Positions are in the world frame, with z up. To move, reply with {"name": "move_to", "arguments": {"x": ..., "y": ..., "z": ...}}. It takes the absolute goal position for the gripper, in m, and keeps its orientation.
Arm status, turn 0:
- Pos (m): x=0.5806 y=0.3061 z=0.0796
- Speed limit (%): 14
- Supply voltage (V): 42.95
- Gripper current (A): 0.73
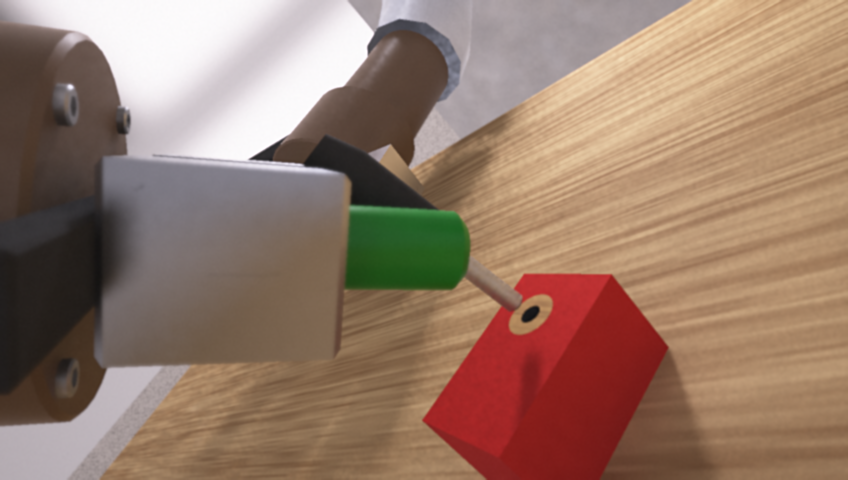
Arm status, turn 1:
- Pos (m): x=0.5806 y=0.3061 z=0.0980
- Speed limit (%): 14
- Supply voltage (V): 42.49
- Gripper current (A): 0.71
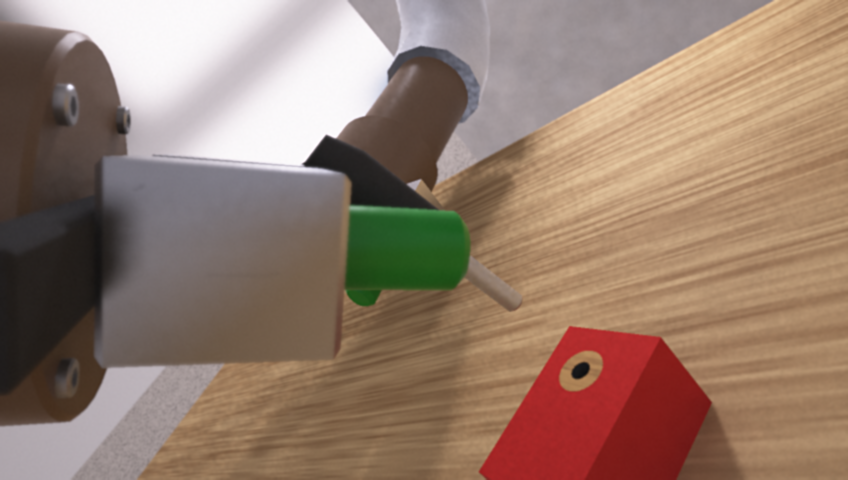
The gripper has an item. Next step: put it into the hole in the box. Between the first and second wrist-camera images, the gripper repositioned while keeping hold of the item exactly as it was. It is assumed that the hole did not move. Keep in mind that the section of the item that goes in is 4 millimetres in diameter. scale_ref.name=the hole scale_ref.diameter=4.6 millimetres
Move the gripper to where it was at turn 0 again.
{"name": "move_to", "arguments": {"x": 0.5806, "y": 0.3061, "z": 0.0796}}
